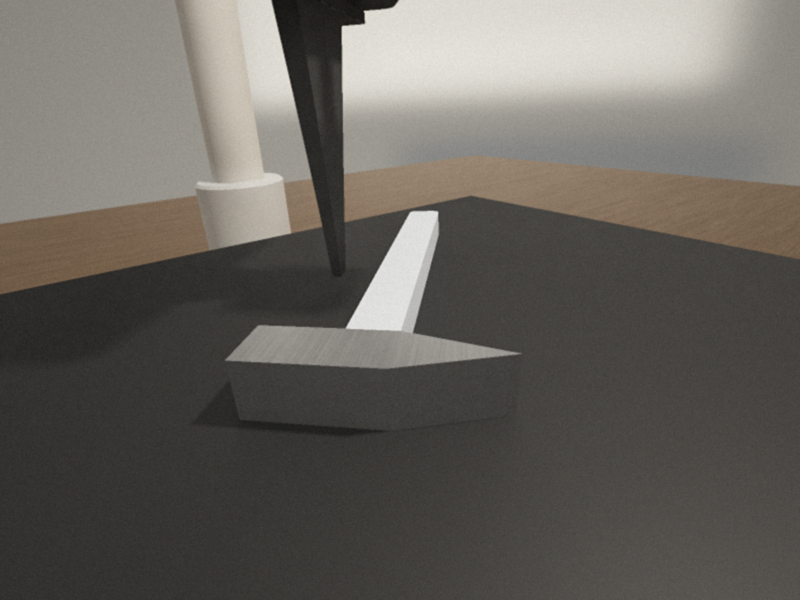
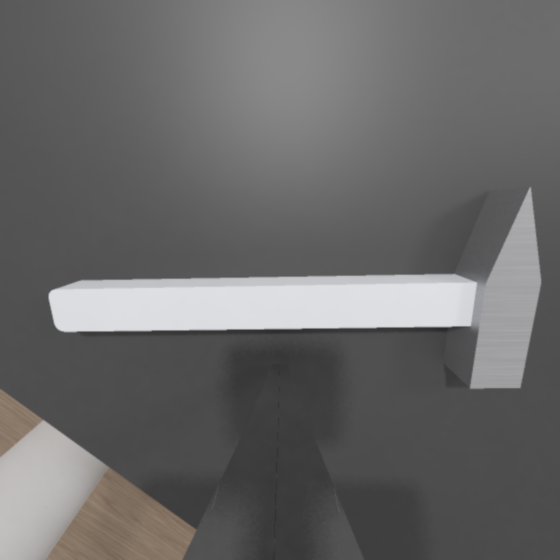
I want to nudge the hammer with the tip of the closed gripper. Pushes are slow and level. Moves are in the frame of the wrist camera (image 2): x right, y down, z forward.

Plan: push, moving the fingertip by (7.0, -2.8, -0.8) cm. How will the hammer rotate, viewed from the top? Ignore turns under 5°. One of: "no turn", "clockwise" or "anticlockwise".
clockwise

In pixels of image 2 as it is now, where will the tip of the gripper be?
(427, 313)
